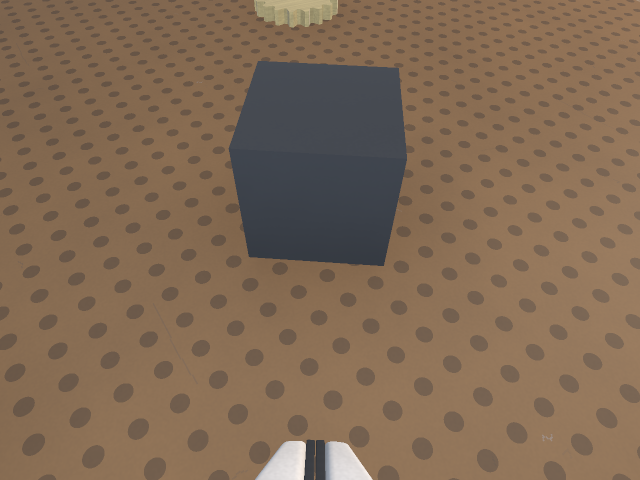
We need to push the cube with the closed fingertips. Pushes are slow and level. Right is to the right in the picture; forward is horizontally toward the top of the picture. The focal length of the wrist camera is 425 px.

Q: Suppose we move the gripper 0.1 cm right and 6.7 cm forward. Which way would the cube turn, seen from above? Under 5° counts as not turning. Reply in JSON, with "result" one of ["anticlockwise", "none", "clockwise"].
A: {"result": "none"}
